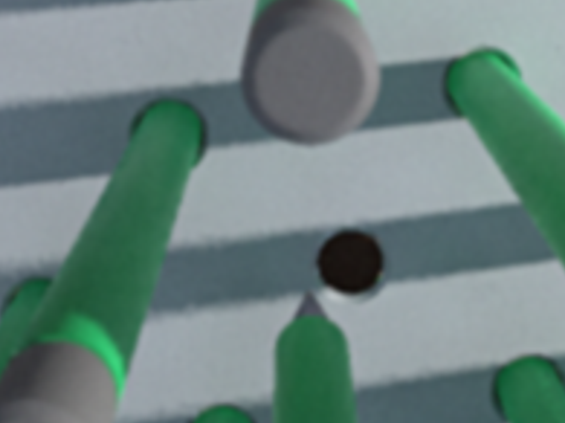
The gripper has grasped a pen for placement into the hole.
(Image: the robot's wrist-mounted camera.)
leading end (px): (309, 293)
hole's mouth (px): (350, 265)
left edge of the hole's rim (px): (316, 268)

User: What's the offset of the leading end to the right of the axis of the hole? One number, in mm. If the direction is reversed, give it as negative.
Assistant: -6.2

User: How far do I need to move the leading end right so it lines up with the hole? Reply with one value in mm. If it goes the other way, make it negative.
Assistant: 6.2
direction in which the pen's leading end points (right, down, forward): [0.00, -0.07, 1.00]
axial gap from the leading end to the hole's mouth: 10.5 mm
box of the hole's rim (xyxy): [316, 231, 384, 298]

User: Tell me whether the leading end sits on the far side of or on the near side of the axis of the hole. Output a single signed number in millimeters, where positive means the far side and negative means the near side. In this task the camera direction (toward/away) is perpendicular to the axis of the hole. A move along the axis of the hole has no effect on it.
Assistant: 0.1

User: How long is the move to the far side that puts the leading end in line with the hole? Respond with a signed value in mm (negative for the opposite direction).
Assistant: -0.1
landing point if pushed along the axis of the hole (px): (308, 269)
